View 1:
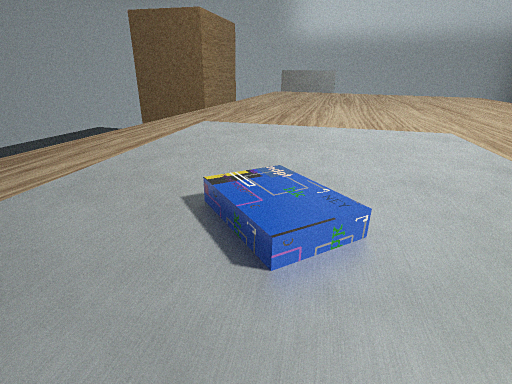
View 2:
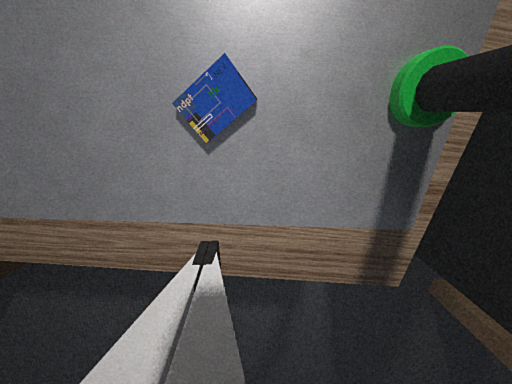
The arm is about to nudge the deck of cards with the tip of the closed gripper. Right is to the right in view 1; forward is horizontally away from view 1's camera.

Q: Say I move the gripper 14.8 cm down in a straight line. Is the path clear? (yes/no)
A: yes
